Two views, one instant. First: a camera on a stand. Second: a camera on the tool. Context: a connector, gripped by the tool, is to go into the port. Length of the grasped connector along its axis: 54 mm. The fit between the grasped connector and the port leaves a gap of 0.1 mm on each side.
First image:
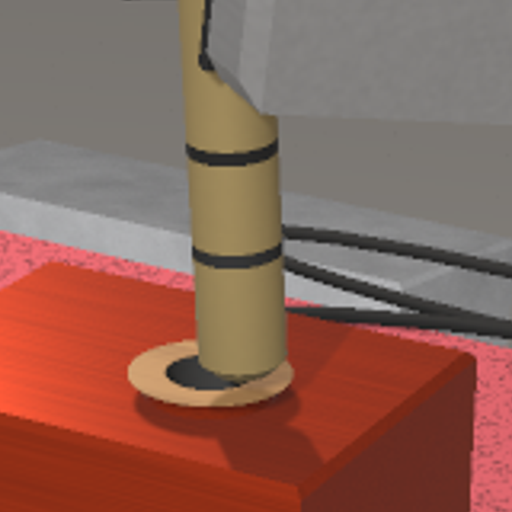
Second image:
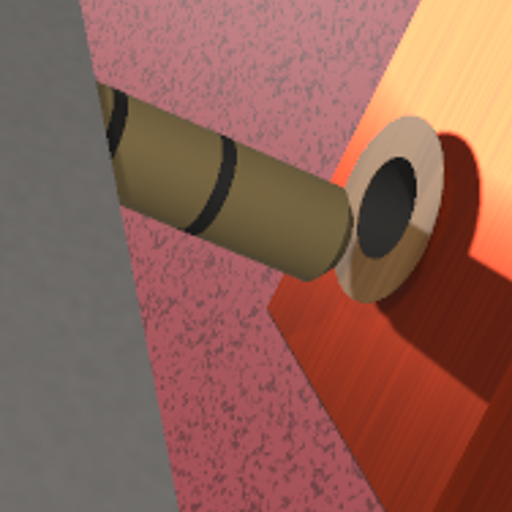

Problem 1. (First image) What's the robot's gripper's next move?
Swing the connector's back end 3° right, pivoting on its tip. Move the connector 2.4 mm left and 2.8 mm away from the camera. Then push it straight in.
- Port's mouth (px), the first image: [210, 372]
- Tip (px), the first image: [243, 368]
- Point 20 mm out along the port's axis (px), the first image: [211, 108]
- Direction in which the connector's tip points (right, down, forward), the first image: [0.06, 0.89, 0.45]
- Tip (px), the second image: [334, 238]
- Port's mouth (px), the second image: [386, 207]
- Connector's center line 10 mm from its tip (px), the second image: [196, 180]
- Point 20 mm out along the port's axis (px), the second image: [100, 102]
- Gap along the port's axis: 1.6 mm
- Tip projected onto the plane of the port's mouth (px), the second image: [355, 246]
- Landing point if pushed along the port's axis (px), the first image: [243, 388]
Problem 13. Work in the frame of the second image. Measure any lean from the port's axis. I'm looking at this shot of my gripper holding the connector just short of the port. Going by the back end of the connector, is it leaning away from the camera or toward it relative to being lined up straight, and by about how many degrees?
Away from the camera, 2°
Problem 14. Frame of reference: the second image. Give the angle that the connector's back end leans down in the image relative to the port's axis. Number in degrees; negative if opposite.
-3
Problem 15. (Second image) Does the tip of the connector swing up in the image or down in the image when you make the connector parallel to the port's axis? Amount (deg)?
Up, 3°
